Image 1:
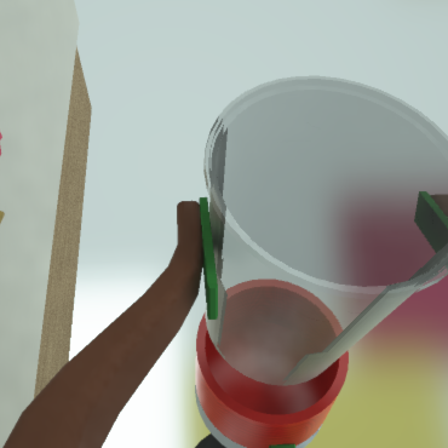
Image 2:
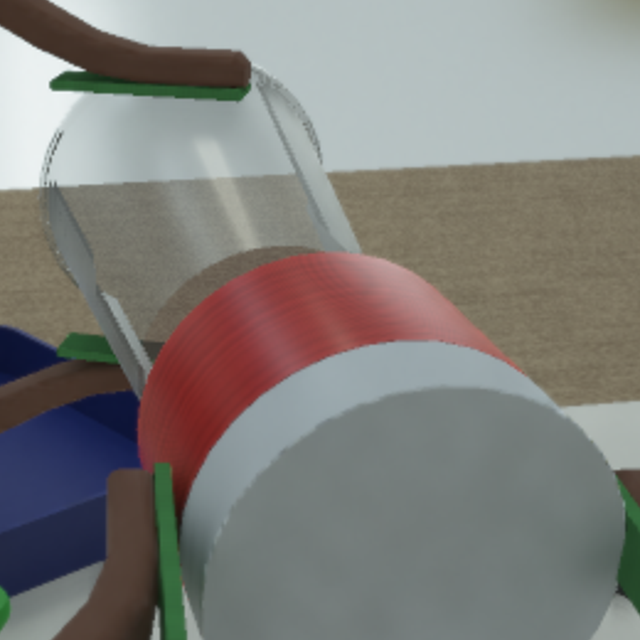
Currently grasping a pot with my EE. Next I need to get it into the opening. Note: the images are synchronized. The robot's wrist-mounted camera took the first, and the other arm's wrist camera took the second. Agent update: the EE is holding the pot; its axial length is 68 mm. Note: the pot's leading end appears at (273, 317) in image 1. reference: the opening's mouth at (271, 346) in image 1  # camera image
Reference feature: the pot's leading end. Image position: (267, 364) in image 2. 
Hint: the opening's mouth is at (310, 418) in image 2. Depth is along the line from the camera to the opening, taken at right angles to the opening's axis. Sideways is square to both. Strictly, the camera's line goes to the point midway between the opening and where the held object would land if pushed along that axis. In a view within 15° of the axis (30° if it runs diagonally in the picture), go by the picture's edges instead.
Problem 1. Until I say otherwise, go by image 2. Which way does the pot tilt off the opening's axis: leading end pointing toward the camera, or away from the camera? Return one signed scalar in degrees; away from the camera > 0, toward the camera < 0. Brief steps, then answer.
Leading end at (267, 364)
50 mm back along its center line: (199, 227)
If it were straight, that would be at (197, 253)
The difference has a component of 21.0 px toward the camera
At about 5.01 px/mm, that's 21.0 / 5.01 = 4.2 mm
Its rear end leans asin(4.2 / 50) = 5° that way, so its leading end points away from the camera
So: +5

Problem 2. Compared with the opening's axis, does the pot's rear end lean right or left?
right

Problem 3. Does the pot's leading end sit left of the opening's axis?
yes

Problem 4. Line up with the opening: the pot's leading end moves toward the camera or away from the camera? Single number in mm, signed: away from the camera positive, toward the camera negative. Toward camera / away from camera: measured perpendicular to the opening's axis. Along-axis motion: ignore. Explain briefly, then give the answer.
Image 2: leading end at (267, 364), opening at (310, 418)
Image 1: leading end at (273, 317), opening at (271, 346)
Let g be the gap along the axis, d the offset away from image 2's camera, and s the offset to the right in image 2
s ≈ -1.2 mm
In image 2 it looks 10.2 mm out along the axis: 0.53 g - 0.85 d - 0.01 s = 10.2
In image 1 it looks -1.5 mm across the axis (right is positive): -0.98 d + 0.2 s = -1.5
Solving: g = 21.3 mm, d = 1.3 mm
So: -1.3
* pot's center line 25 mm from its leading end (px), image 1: (293, 273)
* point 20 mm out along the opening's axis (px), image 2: (271, 357)
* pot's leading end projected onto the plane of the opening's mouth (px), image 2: (307, 430)
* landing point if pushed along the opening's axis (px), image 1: (266, 347)

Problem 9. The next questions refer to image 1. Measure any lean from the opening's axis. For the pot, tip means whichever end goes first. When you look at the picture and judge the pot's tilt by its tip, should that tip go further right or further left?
The tip should go further right.

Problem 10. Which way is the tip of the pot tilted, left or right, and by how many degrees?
Left, 5 degrees
